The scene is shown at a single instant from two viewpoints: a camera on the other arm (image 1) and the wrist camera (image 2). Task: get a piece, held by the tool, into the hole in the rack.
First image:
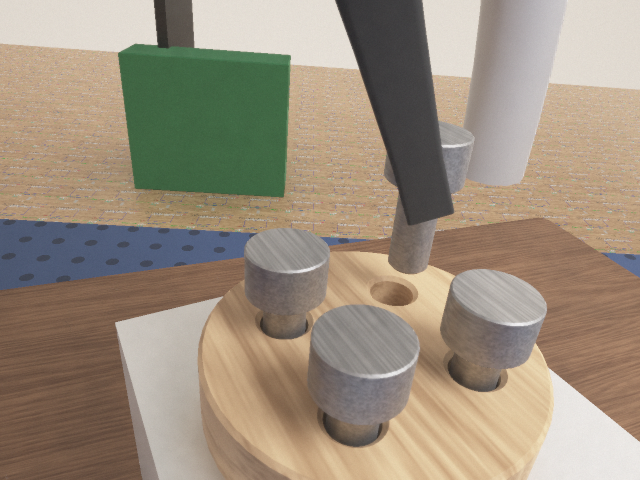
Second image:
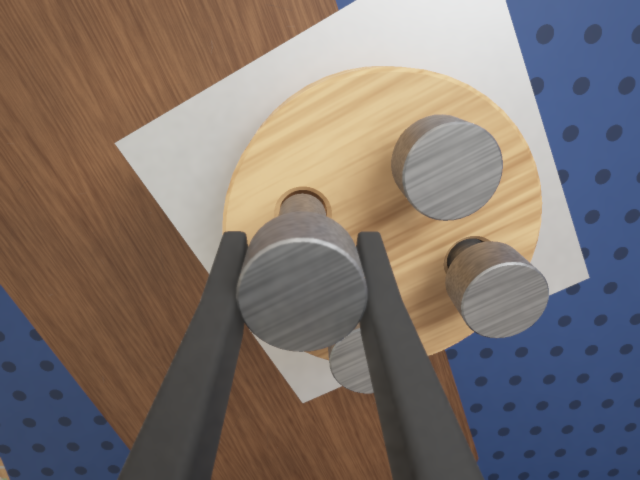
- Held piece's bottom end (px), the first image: [407, 265]
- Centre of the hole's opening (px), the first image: [392, 290]
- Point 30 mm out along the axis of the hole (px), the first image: [405, 211]
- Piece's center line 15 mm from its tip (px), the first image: [414, 225]
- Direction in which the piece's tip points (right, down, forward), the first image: [-0.07, 0.86, 0.50]
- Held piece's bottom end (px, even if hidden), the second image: [302, 214]
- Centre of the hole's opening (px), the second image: [303, 214]
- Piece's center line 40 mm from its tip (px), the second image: [302, 284]
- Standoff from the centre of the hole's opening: 10.1 mm
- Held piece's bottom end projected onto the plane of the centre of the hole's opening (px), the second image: [302, 203]
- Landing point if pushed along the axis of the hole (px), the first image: [402, 290]
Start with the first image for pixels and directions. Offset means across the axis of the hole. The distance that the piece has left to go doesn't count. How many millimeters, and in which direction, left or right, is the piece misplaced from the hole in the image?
3.4 mm, right
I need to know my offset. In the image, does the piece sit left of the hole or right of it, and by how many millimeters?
Right of it, 3.4 mm
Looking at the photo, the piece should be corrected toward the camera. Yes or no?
Yes
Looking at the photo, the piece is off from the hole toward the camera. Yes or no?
No
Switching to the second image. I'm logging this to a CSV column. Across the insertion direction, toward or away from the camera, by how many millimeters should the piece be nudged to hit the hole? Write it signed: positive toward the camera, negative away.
-3.5
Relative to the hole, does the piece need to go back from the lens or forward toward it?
Back from the lens, 3.5 mm.
